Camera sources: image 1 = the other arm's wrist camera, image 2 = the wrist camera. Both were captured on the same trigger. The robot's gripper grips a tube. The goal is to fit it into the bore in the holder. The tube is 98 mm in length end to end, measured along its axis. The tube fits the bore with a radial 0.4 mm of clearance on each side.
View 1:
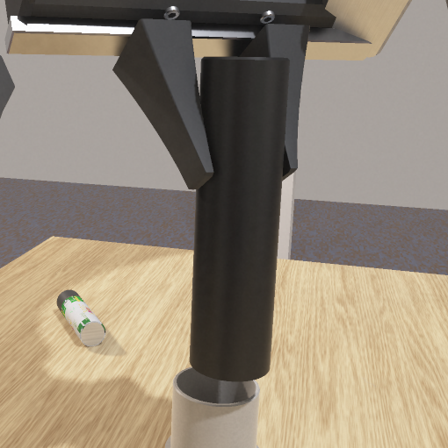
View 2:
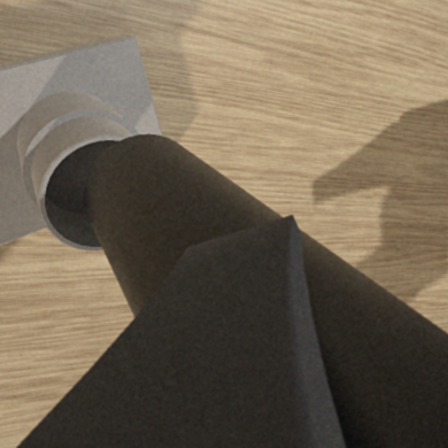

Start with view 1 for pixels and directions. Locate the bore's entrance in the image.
(216, 383)
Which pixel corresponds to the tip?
(229, 362)
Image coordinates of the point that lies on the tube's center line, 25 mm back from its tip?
(233, 289)
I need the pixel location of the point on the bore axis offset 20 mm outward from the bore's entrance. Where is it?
(218, 328)
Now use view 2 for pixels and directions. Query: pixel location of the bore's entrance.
(105, 194)
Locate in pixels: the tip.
(143, 189)
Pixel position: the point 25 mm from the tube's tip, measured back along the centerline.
(178, 230)
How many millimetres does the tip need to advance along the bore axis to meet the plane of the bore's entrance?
11.0 mm
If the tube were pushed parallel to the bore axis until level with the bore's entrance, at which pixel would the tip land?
(132, 176)
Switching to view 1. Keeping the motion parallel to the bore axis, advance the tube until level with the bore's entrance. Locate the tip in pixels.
(227, 393)
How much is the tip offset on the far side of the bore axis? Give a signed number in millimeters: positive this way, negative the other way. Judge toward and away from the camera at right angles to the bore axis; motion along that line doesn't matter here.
-6.2
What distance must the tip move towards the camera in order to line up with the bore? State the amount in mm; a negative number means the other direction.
-6.2
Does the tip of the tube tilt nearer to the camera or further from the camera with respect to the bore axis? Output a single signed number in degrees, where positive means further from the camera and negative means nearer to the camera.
0
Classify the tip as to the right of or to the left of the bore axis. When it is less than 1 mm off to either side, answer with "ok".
Right
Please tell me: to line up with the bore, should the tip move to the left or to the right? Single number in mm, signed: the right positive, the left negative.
-4.0
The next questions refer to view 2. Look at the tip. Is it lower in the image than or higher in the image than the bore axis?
Higher
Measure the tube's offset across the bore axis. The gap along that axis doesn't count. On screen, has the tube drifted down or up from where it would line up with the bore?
Up
